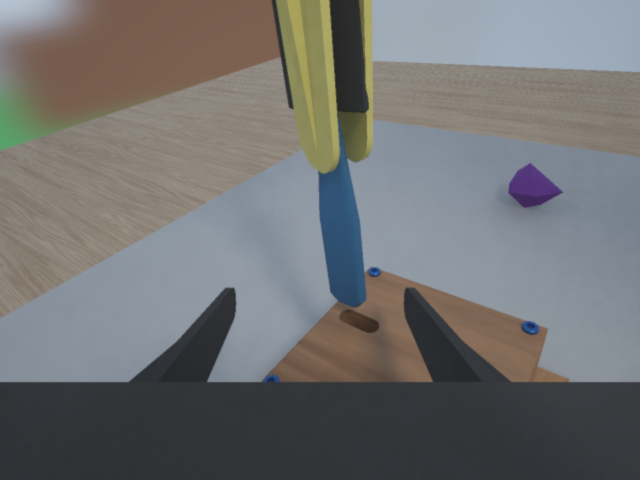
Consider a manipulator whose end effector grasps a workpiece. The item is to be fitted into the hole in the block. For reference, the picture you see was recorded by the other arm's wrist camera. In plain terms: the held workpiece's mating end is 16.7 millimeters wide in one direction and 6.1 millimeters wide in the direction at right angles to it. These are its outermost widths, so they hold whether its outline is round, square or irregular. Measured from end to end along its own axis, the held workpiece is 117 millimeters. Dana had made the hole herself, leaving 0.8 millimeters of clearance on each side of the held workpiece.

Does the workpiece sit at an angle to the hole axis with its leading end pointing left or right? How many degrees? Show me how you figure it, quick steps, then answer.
Leading end at (348, 302)
50 mm back along its center line: (335, 189)
If it were straight, that would be at (338, 194)
The difference has a component of 2.5 px left
At about 2.91 px/mm, that's 2.5 / 2.91 = 0.9 mm
Its upper end leans asin(0.9 / 50) = 1° that way, so its leading end points right
So: Right, 1°
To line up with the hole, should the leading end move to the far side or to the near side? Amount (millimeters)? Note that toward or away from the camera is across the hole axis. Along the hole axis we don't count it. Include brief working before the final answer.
Leading end at (348, 302), hole at (358, 320)
Gap along the axis ≈ 8.3 mm
Pushed straight in, it lands at (350, 316)
Its miss has a component of 4.6 px to the far side
Scale that way ≈ 1.74 px/mm
Offset = 4.6 / 1.74 = 2.6 mm
So: Near side, 2.6 mm
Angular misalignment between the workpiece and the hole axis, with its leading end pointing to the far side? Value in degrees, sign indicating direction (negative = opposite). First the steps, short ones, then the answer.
Leading end at (348, 302)
50 mm back along its center line: (335, 189)
If it were straight, that would be at (338, 194)
The difference has a component of 5.0 px to the far side
At about 1.37 px/mm, that's 5.0 / 1.37 = 3.6 mm
Its upper end leans asin(3.6 / 50) = 4° that way, so its leading end points to the near side
So: -4
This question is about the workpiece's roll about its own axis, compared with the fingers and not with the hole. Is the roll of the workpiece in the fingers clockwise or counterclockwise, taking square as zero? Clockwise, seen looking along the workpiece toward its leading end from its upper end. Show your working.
Across its leading end, its midline runs from (339, 298) to (359, 306)
Square in the fingers, that would run from (342, 296) to (355, 308)
So it's rolled about 22° counterclockwise
So: Counterclockwise
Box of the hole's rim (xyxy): [339, 309, 379, 332]
